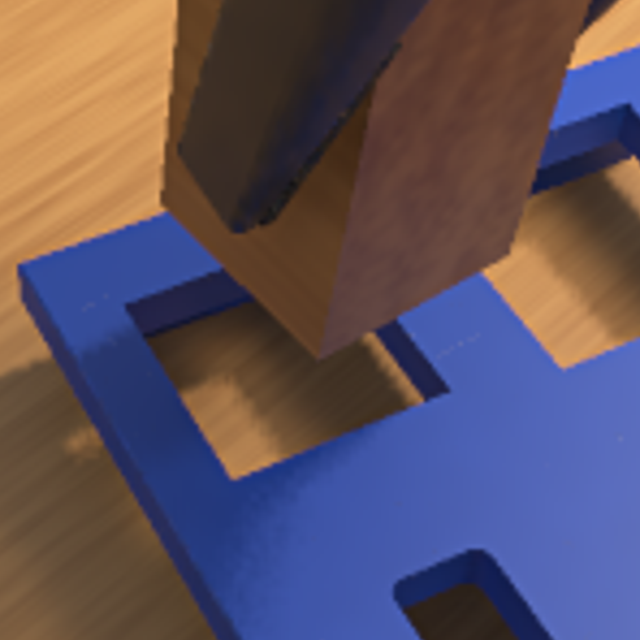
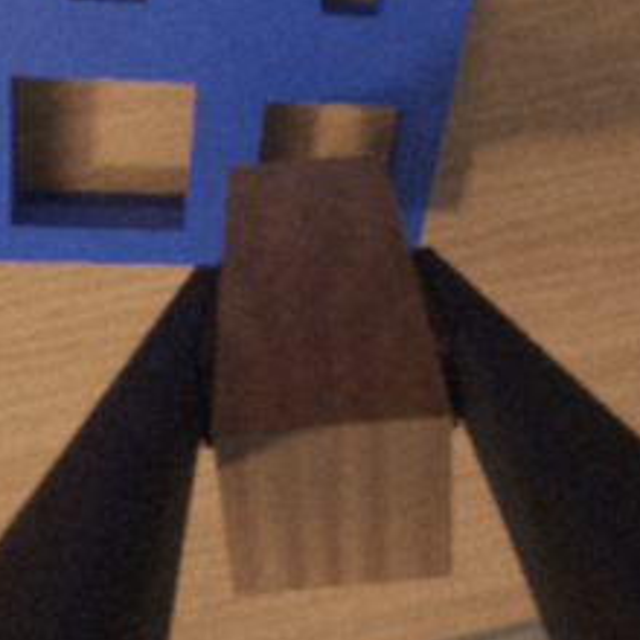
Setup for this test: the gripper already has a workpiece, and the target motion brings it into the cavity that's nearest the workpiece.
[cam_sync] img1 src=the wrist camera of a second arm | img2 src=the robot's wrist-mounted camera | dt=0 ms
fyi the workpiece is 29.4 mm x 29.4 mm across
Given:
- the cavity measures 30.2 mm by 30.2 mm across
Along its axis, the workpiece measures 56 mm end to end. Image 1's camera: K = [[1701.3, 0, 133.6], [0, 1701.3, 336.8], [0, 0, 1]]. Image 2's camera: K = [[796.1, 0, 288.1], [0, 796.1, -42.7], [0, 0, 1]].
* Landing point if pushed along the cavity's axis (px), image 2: (299, 168)
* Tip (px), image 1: (333, 230)
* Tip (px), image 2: (309, 223)
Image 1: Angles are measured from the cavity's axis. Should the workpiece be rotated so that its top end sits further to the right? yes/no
no
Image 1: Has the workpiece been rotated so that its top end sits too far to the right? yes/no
yes
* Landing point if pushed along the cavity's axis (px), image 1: (321, 326)
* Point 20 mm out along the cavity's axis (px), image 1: (294, 237)
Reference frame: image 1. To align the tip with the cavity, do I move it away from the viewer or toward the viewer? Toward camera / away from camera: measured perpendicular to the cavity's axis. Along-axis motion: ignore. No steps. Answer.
Toward
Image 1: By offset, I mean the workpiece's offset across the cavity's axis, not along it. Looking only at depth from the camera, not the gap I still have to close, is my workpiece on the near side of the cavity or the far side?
It's on the far side.
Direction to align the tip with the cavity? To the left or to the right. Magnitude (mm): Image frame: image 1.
4.5 mm left
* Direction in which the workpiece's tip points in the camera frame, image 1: [-0.05, 0.66, 0.75]
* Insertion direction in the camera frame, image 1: [0.01, 0.64, 0.77]
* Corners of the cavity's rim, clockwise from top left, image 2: (264, 101), (407, 108), (384, 225), (249, 221)
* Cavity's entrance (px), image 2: (327, 166)
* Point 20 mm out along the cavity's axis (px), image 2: (342, 228)
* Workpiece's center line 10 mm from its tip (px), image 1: (345, 168)
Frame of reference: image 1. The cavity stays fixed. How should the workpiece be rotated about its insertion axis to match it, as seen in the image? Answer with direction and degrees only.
clockwise 10.3 degrees
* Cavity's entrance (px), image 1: (283, 347)
